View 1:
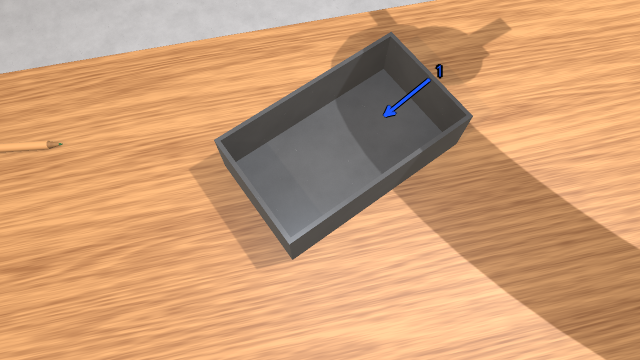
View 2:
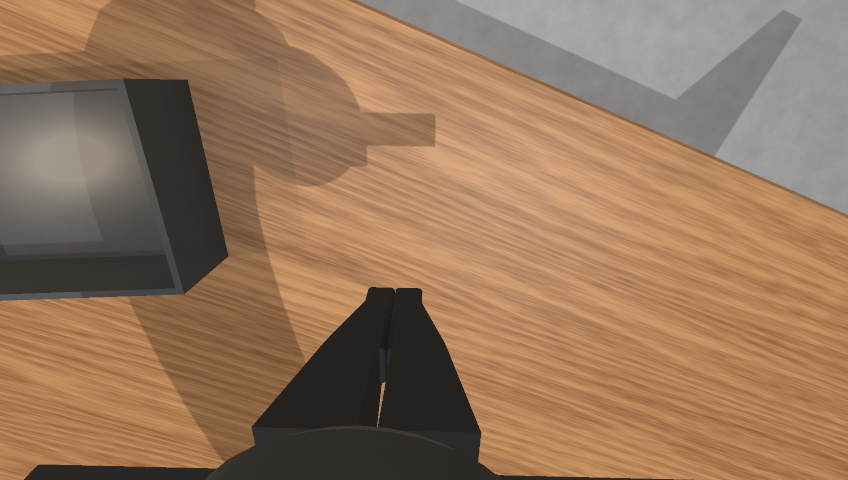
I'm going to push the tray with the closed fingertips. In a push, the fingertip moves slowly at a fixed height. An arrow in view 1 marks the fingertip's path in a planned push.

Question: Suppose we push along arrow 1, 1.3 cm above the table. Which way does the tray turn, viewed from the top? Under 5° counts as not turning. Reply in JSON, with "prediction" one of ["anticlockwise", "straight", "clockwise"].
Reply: {"prediction": "straight"}
